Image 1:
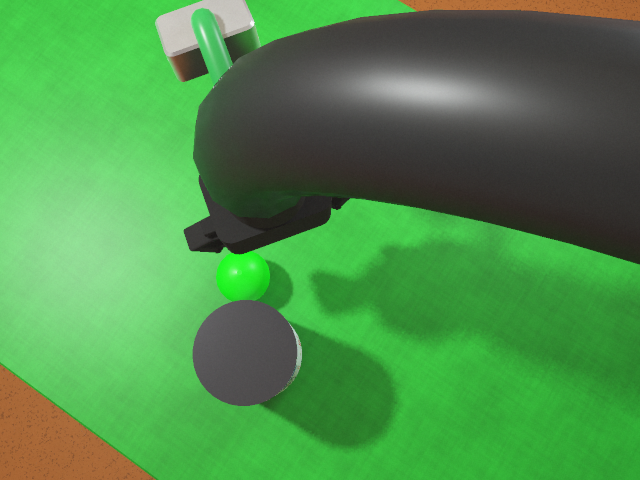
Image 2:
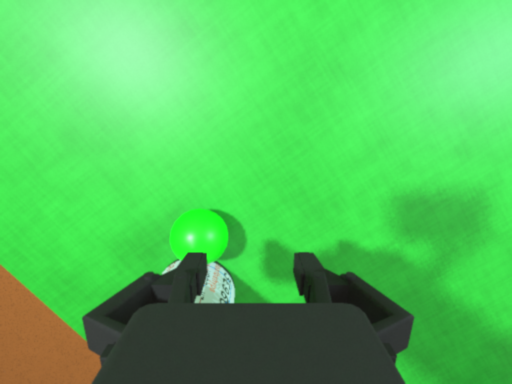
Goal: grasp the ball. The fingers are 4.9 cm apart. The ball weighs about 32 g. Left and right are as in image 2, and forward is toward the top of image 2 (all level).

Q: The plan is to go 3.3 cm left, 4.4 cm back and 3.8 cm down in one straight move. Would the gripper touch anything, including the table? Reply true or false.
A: true
